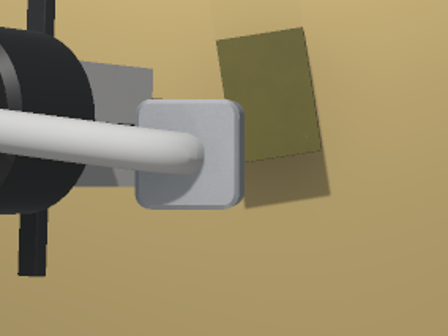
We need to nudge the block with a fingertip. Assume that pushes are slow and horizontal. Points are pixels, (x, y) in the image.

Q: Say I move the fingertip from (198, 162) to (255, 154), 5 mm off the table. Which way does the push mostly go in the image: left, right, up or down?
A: right

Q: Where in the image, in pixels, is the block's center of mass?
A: (270, 96)

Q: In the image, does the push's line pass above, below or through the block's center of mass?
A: Below it

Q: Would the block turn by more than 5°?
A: Yes
